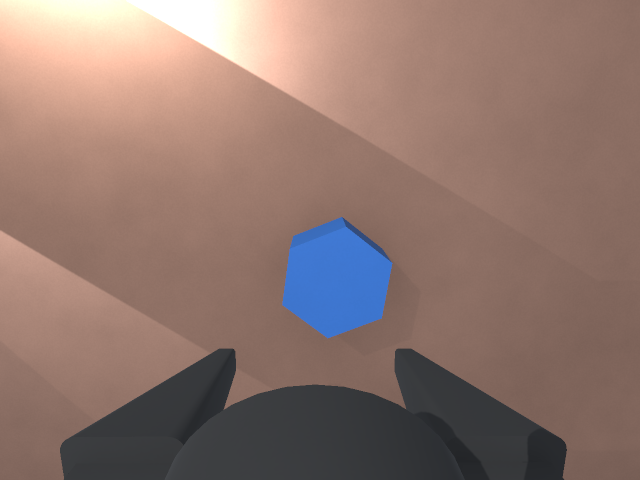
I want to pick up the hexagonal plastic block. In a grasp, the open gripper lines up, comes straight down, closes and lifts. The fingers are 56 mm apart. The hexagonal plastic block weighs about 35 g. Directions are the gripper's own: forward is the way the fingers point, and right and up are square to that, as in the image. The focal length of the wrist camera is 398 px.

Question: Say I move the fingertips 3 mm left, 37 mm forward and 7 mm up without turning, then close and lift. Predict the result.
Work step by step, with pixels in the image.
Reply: Open fingertips: (245, 302) and (372, 302)
Their height above the table: 17 mm
Way in: a finger hits the hexagonal plastic block at (384, 301).
Answer: A finger hits the hexagonal plastic block on the way in.

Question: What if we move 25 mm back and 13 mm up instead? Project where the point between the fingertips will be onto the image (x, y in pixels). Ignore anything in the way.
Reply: (315, 361)

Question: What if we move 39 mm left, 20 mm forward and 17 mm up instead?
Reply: (217, 295)
